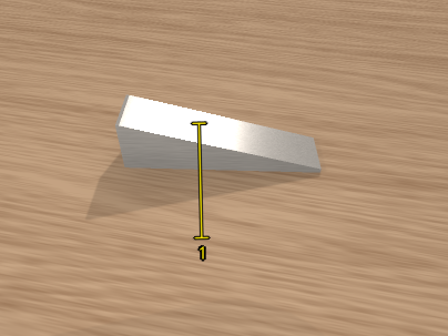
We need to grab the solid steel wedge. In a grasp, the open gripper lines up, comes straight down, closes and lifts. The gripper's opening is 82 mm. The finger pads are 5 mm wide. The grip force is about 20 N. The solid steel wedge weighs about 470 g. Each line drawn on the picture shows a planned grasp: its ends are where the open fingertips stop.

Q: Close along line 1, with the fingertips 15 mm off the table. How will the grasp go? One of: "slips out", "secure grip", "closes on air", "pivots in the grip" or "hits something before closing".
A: hits something before closing
